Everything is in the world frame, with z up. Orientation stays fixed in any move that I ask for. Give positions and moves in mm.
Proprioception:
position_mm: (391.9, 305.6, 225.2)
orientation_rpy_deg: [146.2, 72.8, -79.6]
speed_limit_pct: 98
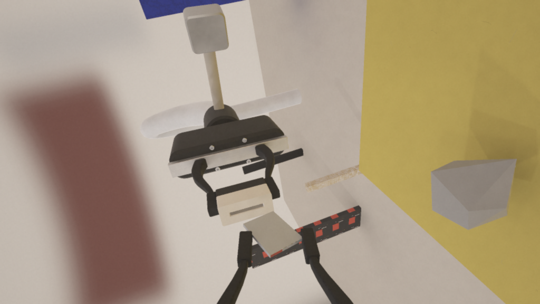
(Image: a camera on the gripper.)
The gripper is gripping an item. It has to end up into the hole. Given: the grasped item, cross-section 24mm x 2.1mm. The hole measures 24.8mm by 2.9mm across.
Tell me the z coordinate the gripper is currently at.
225.2 mm
